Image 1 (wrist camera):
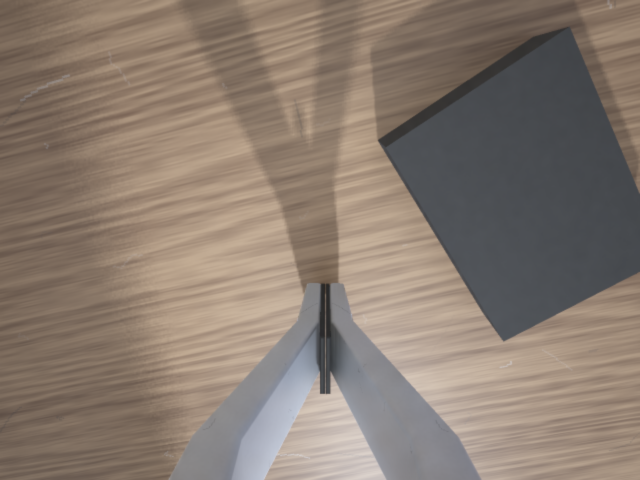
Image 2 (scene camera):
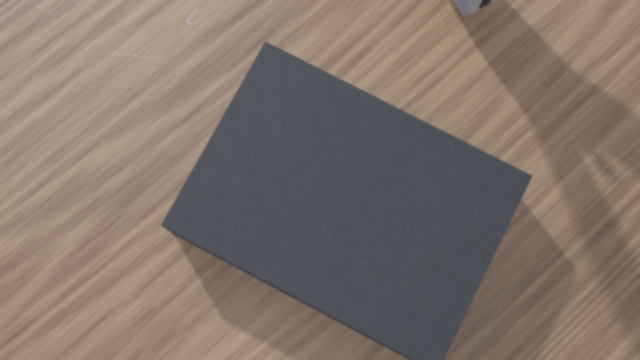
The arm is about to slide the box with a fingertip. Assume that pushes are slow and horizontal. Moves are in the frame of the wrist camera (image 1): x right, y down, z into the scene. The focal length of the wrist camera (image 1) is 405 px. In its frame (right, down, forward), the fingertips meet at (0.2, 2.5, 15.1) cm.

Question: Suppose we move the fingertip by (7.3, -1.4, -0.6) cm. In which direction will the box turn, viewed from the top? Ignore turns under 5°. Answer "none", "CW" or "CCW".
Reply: CCW

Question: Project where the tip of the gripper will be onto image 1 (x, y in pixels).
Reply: (529, 270)

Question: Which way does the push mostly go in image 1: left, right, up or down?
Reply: right
